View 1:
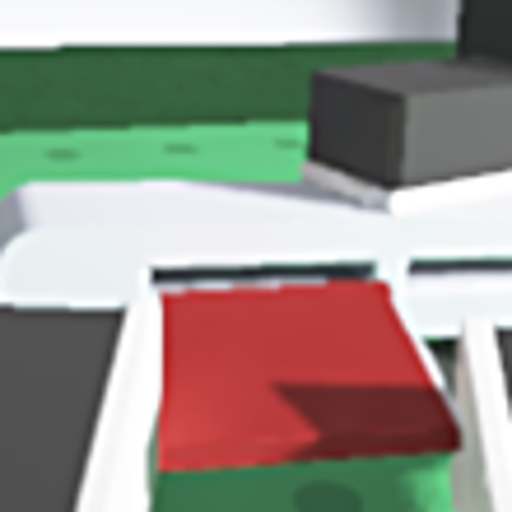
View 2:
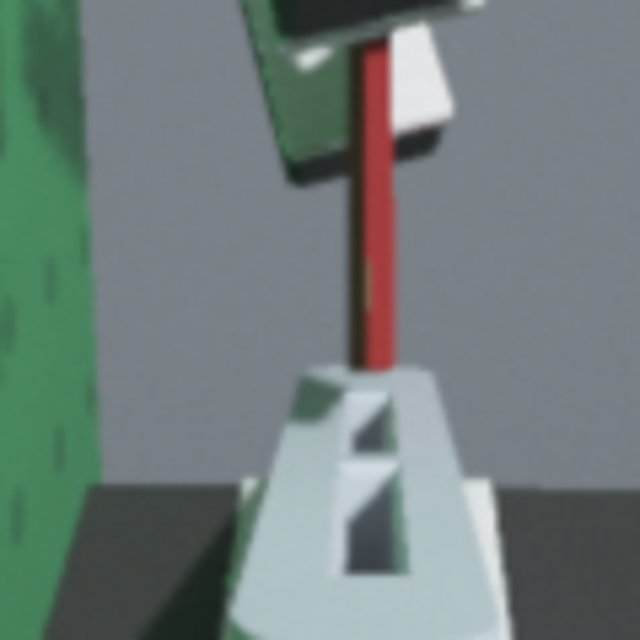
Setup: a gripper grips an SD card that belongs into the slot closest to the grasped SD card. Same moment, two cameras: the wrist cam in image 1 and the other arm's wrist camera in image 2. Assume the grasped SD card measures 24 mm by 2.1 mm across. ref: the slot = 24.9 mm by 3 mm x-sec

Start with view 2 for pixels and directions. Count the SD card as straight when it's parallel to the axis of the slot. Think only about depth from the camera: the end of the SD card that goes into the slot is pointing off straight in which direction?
Toward the camera
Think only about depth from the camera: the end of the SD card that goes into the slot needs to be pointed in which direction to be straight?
Away from the camera
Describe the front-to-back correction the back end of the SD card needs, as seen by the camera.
Leaning toward the camera
